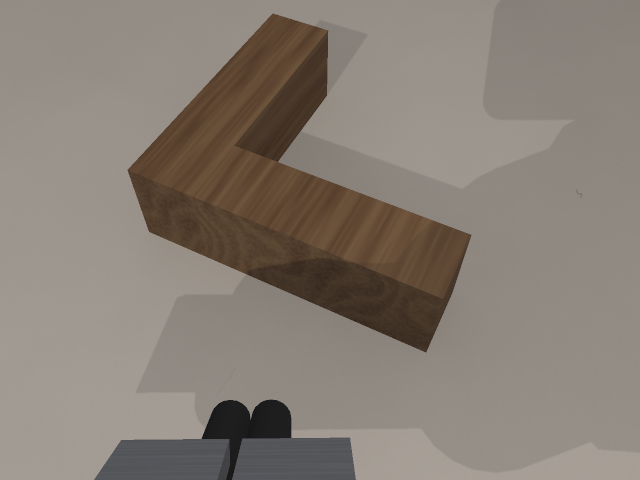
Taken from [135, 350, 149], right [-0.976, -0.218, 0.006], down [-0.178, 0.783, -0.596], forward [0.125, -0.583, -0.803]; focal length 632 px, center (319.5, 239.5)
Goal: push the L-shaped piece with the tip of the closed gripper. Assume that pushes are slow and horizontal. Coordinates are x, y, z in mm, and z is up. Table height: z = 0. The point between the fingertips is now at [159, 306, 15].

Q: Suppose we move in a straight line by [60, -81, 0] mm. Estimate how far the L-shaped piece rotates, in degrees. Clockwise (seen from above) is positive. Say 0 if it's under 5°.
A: 22
